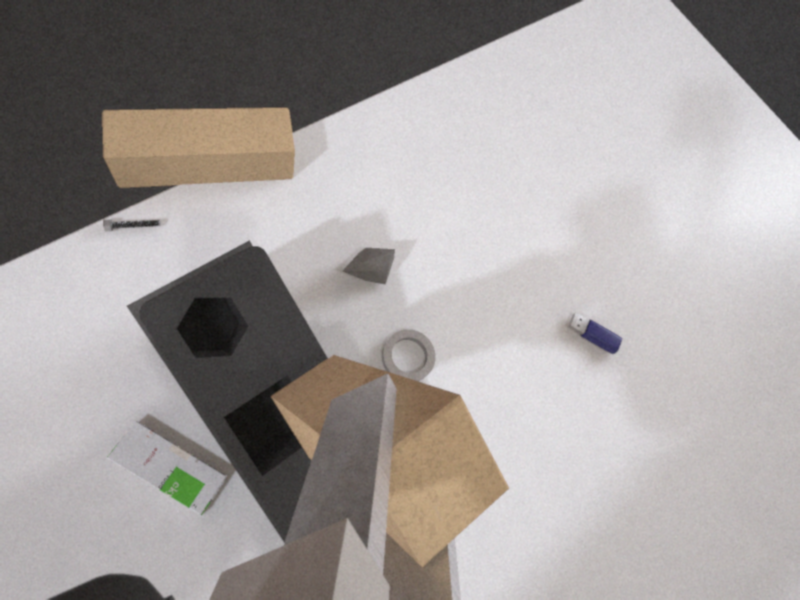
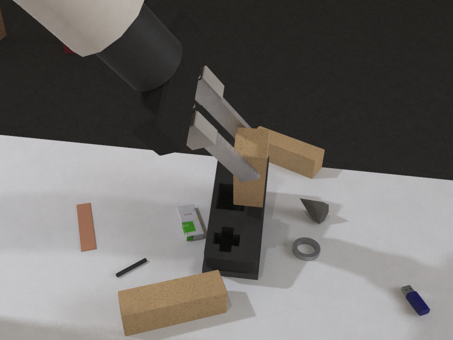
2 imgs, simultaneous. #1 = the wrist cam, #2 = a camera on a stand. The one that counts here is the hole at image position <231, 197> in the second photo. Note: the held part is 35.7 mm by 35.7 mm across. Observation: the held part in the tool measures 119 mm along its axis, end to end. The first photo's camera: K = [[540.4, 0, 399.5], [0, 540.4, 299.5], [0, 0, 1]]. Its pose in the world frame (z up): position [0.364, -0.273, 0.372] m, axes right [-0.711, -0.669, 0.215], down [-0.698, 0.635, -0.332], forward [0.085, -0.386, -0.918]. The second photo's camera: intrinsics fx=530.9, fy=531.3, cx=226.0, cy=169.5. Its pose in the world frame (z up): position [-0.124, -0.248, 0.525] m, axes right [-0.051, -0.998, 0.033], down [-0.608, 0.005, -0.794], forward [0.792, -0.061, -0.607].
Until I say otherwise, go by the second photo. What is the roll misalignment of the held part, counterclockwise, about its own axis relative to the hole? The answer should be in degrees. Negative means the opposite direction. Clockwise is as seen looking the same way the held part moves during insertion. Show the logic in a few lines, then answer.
Across its tip, its midline runs from [236, 192] to [262, 194]
Matched to the hole, that would run from [236, 192] to [262, 194]
So it's rolled about 0°
Answer: 0
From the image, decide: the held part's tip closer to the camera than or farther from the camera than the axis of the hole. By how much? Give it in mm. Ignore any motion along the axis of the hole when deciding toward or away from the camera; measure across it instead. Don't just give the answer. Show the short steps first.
The second photo: tip at [249, 193], hole at [231, 197]
The first photo: tip at [320, 404], hole at [275, 425]
Let g be the gap along the axis, d the offset away from the second photo's camera, and s the offset to the right in the second photo
s ≈ 22.0 mm
In the second photo it looks 4.1 mm out along the axis: 0.45 g + 0.89 d - 0.03 s = 4.1
In the first photo it looks 9.0 mm out along the axis: 0.31 g - 0.94 d + 0.11 s = 9.0
Solving: g = 14.8 mm, d = -2.1 mm
Answer: 2.1 mm closer
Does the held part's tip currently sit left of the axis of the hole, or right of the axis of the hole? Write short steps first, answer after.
Tip at [249, 193], hole at [231, 197]
Gap along the axis ≈ 14.8 mm
Pushed straight in, it lands at [249, 198]
Its miss has a component of 17.4 px right
Scale that way ≈ 0.79 px/mm
Offset = 17.4 / 0.79 = 22.0 mm
Answer: right
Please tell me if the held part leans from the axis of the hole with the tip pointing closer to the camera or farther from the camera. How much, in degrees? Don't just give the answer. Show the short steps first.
Tip at [249, 193]
50 mm back along its center line: [250, 173]
If it were straight, that would be at [250, 173]
The difference has a component of 0.0 px farther from the camera
At about 0.76 px/mm, that's 0.0 / 0.76 = 0.0 mm
Its rear end leans asin(0.0 / 50) = 0° that way
Answer: 0°
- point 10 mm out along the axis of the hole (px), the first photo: [279, 429]
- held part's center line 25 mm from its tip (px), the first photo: [337, 415]
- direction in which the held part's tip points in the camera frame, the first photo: [-0.43, -0.01, 0.90]
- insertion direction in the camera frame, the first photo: [-0.43, -0.01, 0.90]
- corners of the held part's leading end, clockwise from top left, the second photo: [237, 180], [263, 183], [261, 206], [234, 204]
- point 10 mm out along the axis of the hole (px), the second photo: [231, 193]
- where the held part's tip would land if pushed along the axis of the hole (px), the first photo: [312, 399]
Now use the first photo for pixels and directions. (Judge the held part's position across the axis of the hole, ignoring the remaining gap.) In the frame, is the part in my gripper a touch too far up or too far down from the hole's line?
up
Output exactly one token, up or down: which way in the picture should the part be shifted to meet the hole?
down
